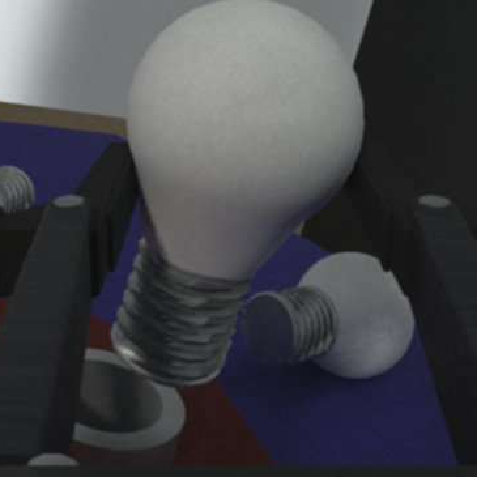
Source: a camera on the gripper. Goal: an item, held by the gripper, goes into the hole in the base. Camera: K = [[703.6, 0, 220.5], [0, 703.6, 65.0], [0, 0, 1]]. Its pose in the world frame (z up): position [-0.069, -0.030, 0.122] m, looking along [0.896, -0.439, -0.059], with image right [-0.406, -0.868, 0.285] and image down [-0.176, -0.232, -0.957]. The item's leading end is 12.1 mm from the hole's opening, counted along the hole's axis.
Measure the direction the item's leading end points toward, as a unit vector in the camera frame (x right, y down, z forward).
[-0.30, 0.94, 0.16]

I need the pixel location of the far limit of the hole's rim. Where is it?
[114, 364]

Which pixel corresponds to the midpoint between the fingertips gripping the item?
[242, 166]

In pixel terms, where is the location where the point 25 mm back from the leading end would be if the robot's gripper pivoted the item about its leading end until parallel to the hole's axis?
[198, 244]

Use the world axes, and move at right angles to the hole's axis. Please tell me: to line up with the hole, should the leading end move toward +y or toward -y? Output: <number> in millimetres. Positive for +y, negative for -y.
10.0

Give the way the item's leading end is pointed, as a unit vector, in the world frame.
[0.11, -0.03, -0.99]

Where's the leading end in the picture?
[165, 351]

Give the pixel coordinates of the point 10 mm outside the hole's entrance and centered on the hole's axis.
[116, 350]

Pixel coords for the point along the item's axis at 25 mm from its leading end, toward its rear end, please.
[199, 249]

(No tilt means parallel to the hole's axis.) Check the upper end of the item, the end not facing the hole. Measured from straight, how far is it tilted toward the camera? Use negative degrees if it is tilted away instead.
6°

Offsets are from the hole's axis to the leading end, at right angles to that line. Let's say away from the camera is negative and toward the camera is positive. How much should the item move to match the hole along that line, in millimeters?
+1.7 mm

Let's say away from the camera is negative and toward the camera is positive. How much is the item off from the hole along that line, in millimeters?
-1.7 mm

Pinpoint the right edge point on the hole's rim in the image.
[162, 411]

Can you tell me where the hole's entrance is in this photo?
[103, 393]

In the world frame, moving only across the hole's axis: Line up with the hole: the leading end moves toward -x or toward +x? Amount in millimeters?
3.1 mm +x

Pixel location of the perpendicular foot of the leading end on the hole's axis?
[119, 341]

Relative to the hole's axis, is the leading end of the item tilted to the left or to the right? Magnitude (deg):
1° left

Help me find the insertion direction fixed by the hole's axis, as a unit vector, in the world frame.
[0.00, 0.00, -1.00]
